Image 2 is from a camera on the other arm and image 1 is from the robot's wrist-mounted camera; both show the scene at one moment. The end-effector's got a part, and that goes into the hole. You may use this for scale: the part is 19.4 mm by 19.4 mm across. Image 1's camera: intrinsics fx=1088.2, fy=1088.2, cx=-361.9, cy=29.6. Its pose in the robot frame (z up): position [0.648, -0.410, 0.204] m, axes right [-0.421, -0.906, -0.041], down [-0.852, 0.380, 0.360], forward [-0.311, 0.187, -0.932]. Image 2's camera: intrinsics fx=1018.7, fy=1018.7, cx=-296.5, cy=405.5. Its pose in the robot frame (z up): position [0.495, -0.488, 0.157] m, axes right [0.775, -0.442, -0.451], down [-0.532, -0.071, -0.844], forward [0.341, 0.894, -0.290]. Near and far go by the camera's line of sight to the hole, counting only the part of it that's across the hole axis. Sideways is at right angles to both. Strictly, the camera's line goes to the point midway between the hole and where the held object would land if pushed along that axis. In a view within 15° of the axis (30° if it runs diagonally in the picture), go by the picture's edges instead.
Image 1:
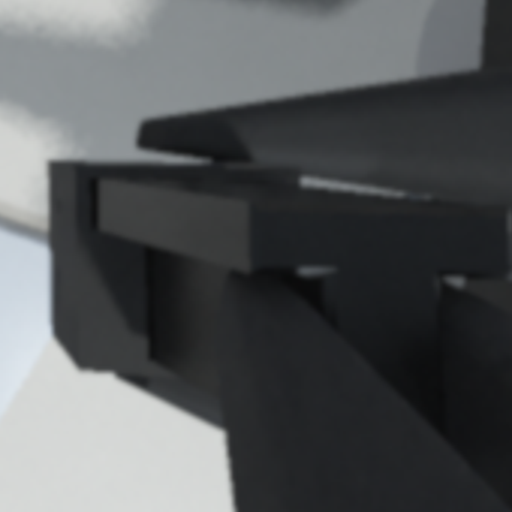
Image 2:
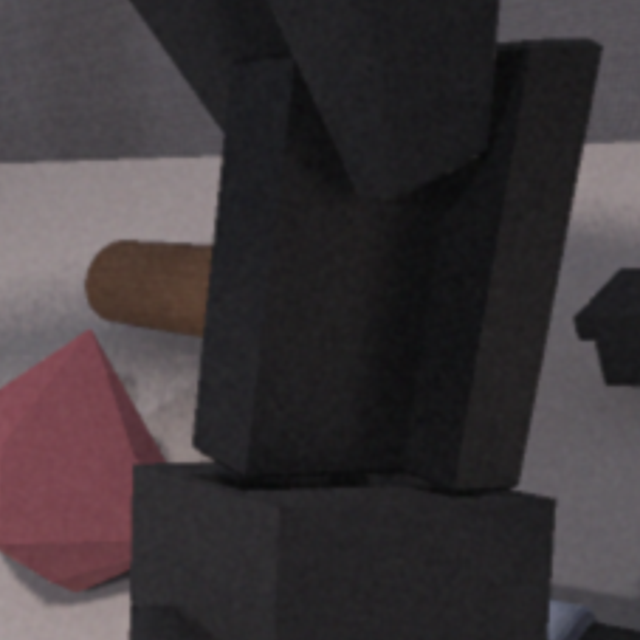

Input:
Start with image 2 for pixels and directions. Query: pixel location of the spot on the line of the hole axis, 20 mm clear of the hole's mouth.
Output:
x=328, y=251
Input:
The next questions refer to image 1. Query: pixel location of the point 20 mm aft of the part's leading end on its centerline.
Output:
x=288, y=302
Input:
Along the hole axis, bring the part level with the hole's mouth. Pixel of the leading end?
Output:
x=188, y=269
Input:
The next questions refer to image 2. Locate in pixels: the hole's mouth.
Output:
x=319, y=479
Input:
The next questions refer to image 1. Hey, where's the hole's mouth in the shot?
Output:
x=188, y=271
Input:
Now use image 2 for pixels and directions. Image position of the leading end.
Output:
x=321, y=461
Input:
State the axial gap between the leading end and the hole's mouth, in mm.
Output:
1.5
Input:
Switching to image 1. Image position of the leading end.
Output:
x=191, y=271
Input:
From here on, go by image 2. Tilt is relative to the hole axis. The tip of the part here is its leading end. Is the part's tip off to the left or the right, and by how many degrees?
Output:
The left, 5°
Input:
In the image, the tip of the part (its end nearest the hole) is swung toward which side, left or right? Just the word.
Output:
left
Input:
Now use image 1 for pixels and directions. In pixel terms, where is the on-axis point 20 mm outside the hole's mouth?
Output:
x=244, y=296
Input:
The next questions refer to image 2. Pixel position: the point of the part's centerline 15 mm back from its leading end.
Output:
x=345, y=293
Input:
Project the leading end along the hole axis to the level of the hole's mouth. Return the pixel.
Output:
x=321, y=478
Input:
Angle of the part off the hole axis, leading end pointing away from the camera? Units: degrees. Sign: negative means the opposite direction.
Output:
8
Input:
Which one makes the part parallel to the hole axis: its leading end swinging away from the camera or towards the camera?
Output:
towards
